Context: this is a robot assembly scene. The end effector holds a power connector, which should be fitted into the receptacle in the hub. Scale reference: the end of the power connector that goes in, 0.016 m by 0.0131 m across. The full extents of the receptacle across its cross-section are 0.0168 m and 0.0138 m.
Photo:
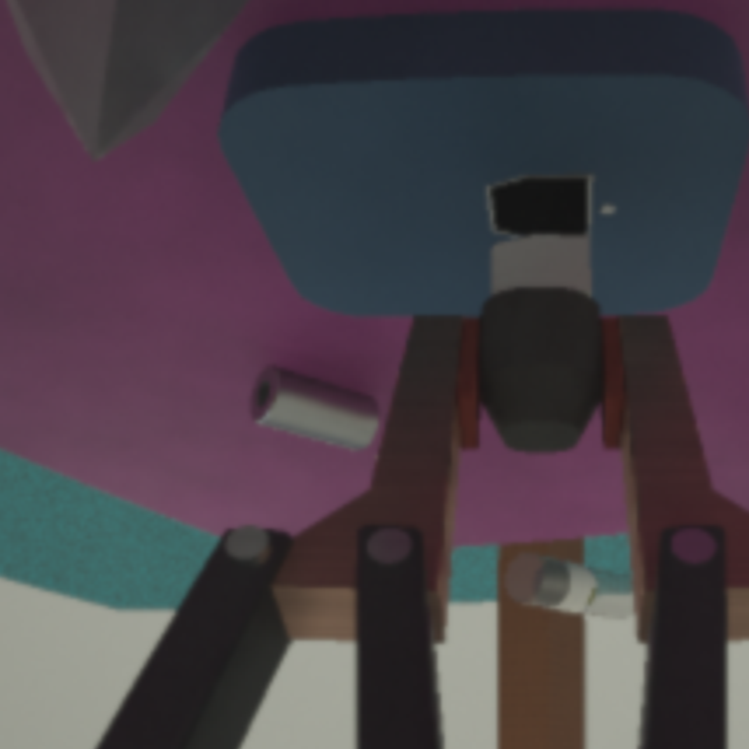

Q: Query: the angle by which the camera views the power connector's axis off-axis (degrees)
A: 61
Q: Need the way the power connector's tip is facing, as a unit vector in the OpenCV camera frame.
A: [0.00, -0.93, 0.38]
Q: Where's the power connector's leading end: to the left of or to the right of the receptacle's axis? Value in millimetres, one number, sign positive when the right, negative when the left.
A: 0.1
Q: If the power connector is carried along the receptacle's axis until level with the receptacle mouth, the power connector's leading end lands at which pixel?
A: [540, 212]
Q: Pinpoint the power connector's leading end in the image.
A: [540, 263]
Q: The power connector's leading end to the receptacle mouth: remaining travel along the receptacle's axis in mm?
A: 8.6 mm
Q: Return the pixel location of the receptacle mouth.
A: [540, 208]
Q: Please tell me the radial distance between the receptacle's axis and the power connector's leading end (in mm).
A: 0.9
